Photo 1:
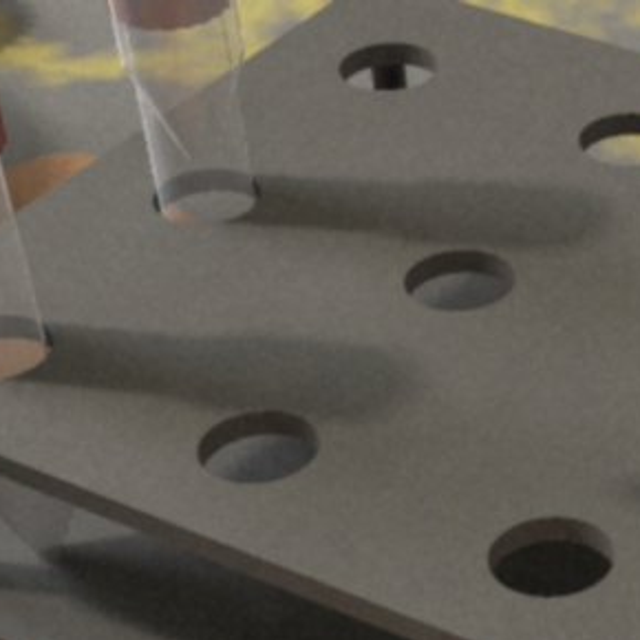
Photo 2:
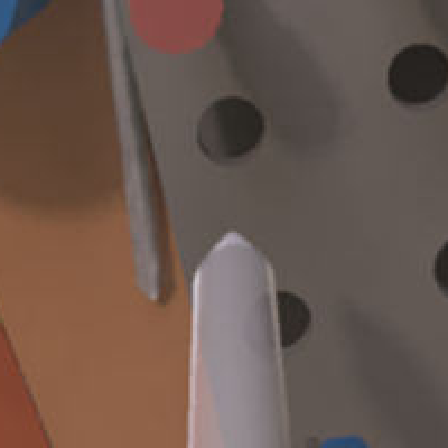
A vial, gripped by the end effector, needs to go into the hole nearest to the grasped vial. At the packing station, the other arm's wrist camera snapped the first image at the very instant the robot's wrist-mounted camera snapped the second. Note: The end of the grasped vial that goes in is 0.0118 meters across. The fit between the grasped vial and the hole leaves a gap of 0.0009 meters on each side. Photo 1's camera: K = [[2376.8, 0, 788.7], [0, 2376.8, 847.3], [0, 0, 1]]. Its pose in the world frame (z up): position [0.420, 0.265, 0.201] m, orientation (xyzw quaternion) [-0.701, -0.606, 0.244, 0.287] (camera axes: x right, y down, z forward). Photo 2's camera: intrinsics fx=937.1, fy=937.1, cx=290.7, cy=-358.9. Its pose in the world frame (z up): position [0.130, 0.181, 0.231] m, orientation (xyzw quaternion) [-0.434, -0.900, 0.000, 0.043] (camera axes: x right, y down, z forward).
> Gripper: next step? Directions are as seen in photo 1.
It's lined up and straight, so push it straight in.
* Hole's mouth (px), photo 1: (258, 446)
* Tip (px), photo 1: (201, 154)
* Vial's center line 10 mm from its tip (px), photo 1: (184, 61)
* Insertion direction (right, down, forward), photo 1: [-0.01, 0.70, 0.72]
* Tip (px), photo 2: (232, 241)
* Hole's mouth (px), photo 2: (231, 131)
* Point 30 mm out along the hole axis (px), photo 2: (233, 219)
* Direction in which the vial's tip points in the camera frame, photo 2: [-0.08, 0.04, 1.00]
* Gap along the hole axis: 35.9 mm
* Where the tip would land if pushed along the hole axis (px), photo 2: (229, 131)
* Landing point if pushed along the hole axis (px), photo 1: (256, 447)
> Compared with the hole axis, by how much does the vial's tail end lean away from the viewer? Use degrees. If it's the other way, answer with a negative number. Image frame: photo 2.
0
